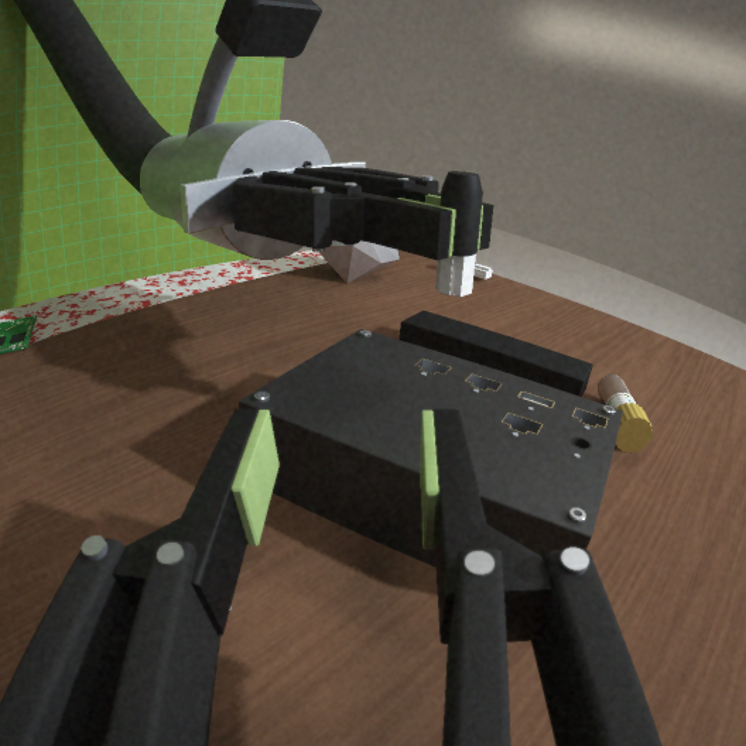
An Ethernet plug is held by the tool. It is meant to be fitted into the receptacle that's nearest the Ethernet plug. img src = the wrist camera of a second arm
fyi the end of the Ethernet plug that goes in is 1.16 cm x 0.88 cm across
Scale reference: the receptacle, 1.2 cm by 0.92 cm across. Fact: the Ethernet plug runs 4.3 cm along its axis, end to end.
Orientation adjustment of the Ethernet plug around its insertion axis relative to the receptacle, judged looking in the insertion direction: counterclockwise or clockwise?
counterclockwise
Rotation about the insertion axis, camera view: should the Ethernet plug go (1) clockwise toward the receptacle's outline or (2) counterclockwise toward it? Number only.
2
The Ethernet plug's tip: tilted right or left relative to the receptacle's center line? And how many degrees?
Right, 3°
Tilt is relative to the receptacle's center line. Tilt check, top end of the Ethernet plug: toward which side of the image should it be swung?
Right
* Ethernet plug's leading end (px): (453, 291)
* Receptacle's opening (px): (433, 366)
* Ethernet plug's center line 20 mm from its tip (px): (458, 237)
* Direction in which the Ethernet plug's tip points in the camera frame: [-0.05, 0.83, 0.56]
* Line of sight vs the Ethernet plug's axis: 71°
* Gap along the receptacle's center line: 0.0306 m
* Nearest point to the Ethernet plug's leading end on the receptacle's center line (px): (444, 290)
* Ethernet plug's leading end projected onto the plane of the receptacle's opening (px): (442, 366)
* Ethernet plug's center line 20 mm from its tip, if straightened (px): (461, 237)
